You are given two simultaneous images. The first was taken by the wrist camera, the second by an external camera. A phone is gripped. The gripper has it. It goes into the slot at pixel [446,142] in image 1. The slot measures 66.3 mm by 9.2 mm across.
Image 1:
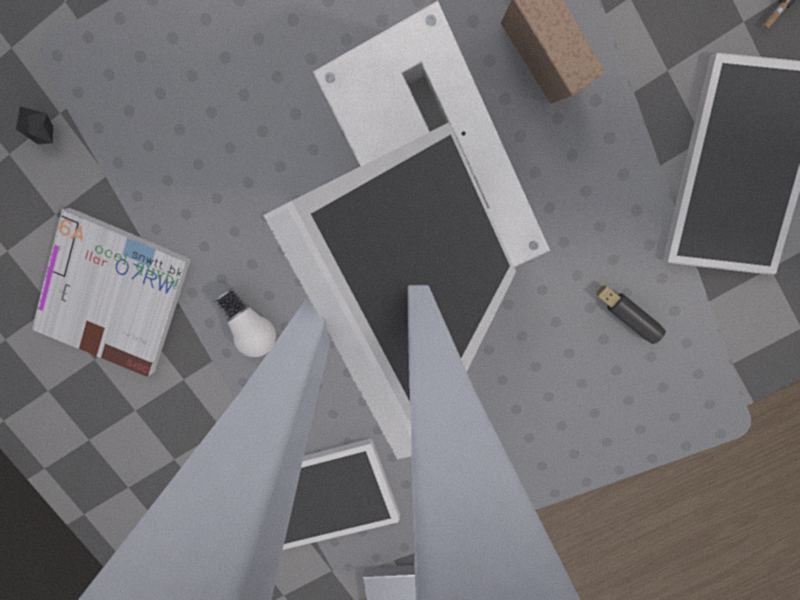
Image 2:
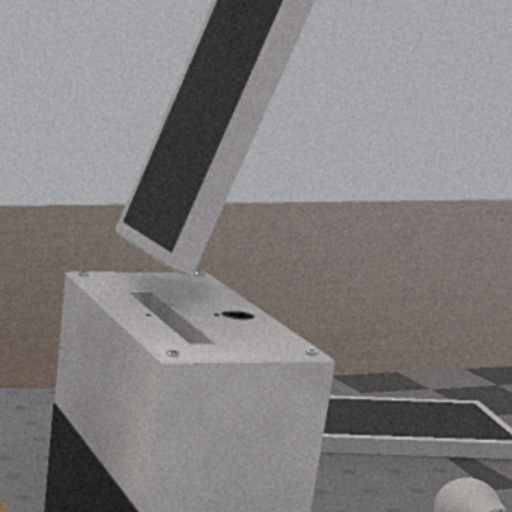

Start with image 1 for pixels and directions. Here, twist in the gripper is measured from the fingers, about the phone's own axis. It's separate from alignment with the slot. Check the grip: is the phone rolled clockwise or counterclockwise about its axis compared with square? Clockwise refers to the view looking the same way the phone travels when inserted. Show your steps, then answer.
Across its tip, its midline runs from [441, 129] to [506, 271]
Square in the fingers, that would run from [479, 121] to [470, 275]
So it's rolled about 28° counterclockwise
Final answer: Counterclockwise
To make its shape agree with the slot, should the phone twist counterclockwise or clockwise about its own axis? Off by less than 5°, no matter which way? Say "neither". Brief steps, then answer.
Across its tip, its midline runs from [441, 129] to [506, 271]
Matched to the slot, that would run from [440, 129] to [507, 271]
So it's rolled about 1° clockwise
Final answer: neither
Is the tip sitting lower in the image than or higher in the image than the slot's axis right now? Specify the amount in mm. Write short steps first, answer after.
Tip at [474, 202], slot at [446, 142]
Gap along the axis ≈ 15.5 mm
Pushed straight in, it lands at [472, 199]
Its miss has a component of 56.8 px down in the image
Scale that way ≈ 2.41 px/mm
Offset = 56.8 / 2.41 = 23.6 mm
Final answer: 23.6 mm lower
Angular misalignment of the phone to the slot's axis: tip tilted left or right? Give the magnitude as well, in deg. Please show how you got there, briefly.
Tip at [474, 202]
50 mm back along its center line: [439, 241]
If it were straight, that would be at [483, 217]
The difference has a component of 43.6 px left
At about 3.09 px/mm, that's 43.6 / 3.09 = 14.1 mm
Its rear end leans asin(14.1 / 50) = 16° that way, so its tip points right
Final answer: 16° right
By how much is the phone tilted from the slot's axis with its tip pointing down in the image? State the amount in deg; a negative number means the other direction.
-10
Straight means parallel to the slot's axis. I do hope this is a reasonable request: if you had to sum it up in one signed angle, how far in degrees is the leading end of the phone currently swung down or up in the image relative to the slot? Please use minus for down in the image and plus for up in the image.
+10°
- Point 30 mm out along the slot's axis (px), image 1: [447, 141]
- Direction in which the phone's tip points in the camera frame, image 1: [0.35, -0.40, 0.85]
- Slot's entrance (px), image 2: [169, 315]
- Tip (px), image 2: [150, 253]
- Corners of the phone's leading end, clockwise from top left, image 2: [117, 233], [131, 239], [187, 276], [171, 270]
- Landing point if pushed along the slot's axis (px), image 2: [145, 295]
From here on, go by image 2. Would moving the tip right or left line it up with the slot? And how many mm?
9.2 mm right
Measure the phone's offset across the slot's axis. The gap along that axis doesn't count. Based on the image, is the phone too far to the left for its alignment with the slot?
Yes
